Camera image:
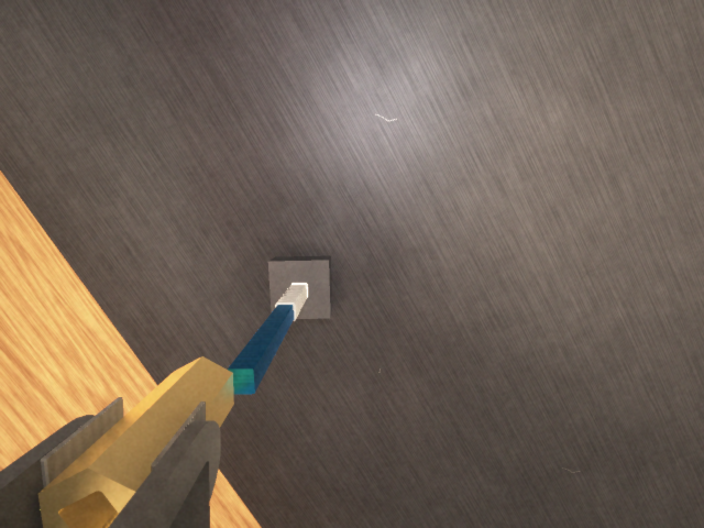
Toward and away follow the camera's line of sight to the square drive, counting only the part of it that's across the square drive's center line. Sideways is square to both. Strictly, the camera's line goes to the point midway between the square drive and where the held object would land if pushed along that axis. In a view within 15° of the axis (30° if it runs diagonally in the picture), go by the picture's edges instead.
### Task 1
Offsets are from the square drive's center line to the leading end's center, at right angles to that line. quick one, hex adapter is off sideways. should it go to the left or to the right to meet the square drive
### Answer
to the right

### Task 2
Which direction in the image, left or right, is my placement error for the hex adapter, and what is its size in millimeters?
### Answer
Left, 8.7 mm

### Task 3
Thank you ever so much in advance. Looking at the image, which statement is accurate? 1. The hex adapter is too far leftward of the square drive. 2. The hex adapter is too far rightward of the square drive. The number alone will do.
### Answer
1

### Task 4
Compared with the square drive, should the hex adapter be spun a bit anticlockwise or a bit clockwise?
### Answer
clockwise
